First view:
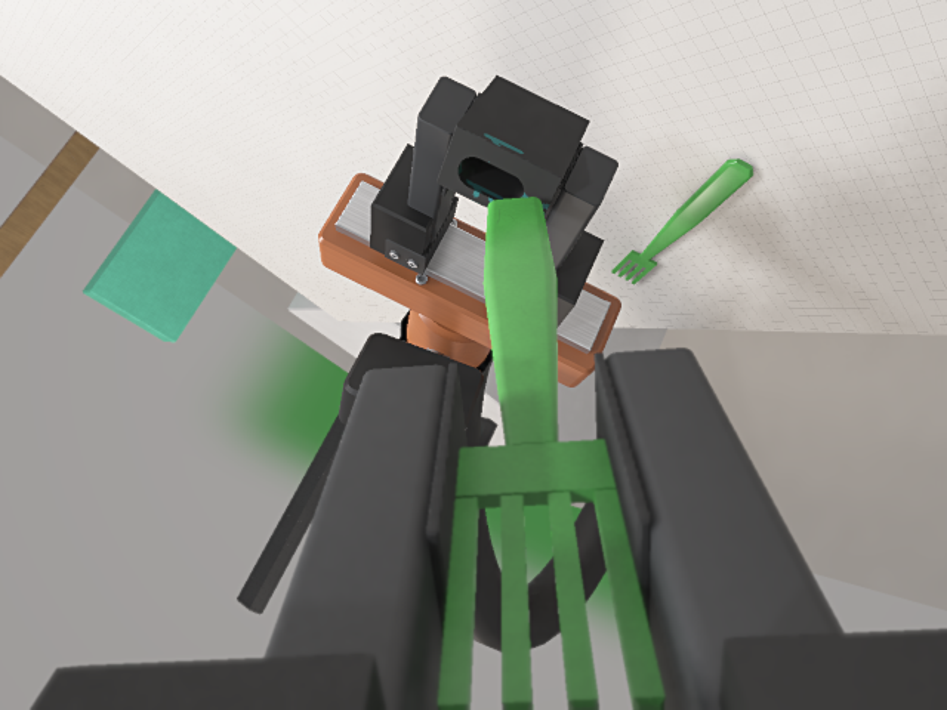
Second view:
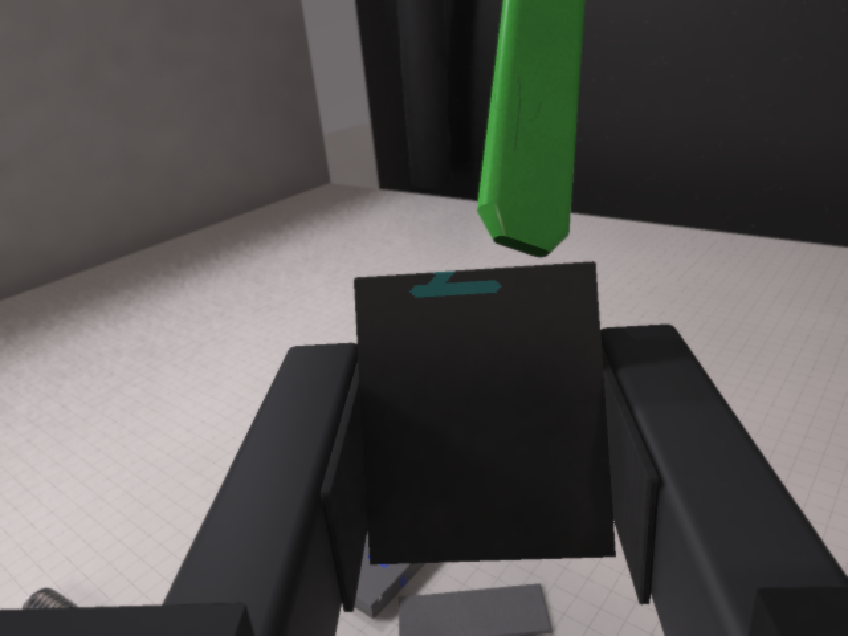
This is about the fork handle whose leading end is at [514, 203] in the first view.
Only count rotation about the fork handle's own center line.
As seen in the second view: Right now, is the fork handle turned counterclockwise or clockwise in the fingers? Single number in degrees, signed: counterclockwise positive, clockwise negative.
0
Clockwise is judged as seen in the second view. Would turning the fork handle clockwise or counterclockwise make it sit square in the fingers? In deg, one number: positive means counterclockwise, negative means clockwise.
0
